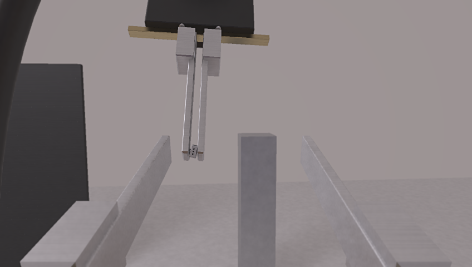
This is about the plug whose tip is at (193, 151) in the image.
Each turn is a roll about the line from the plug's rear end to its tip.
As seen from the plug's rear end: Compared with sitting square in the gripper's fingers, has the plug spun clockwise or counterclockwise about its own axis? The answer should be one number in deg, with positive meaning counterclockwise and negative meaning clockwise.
+11
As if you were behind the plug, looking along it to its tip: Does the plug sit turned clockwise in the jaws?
no
